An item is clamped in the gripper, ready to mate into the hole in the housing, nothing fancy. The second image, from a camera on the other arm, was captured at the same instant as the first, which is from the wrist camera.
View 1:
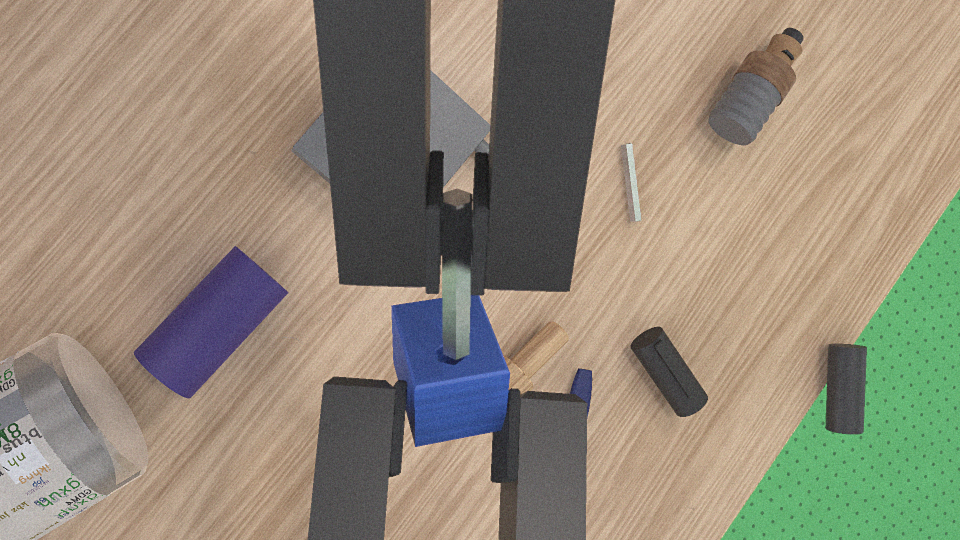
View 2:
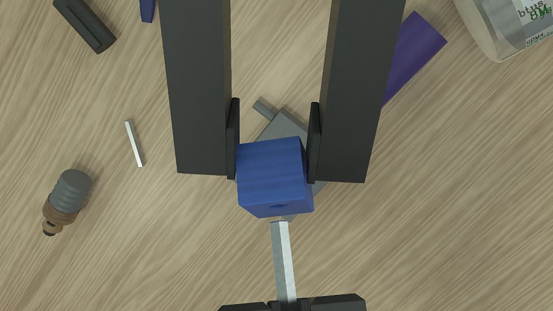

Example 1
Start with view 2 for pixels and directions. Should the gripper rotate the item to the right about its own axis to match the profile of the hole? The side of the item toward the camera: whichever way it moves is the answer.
No
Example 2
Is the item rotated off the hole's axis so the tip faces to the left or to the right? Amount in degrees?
Left, 1°
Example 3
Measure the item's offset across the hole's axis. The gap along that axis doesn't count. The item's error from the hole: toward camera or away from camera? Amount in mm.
Toward camera, 4.0 mm.
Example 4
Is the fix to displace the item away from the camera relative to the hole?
Yes
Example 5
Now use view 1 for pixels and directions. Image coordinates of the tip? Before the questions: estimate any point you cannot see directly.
(456, 349)
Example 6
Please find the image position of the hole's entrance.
(450, 353)
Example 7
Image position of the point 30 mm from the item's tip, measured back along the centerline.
(456, 224)
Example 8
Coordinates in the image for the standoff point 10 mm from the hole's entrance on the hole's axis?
(451, 316)
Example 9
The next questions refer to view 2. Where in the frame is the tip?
(277, 222)
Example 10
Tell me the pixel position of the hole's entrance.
(278, 206)
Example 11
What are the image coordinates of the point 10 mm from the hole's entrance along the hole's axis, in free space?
(281, 241)
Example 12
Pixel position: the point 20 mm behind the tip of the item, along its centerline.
(286, 297)
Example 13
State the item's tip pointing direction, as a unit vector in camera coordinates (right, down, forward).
[-0.11, -0.95, 0.30]
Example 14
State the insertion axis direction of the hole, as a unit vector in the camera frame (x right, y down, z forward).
[-0.09, -0.95, 0.29]
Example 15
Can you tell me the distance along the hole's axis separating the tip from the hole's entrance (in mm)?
5.0 mm
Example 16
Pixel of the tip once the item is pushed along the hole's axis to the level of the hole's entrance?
(276, 204)
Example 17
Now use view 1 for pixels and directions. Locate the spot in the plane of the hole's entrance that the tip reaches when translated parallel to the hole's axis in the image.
(455, 368)
